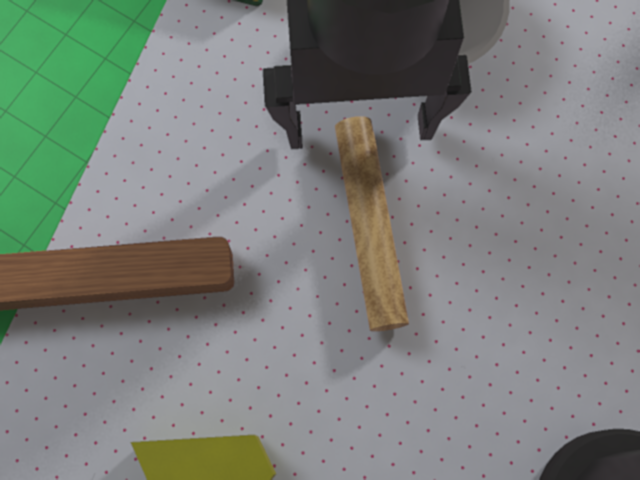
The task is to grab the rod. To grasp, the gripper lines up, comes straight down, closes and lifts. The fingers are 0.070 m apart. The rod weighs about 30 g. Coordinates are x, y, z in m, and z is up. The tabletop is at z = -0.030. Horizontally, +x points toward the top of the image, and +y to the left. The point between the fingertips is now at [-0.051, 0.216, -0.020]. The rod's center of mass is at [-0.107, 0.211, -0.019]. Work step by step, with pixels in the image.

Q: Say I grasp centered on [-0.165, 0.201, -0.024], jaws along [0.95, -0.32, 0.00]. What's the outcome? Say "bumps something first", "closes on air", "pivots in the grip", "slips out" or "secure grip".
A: Open fingertips: [369, 379] and [406, 264]
Their height above the table: 0.006 m
Way in: a finger hits the rod at [395, 256].
Answer: bumps something first
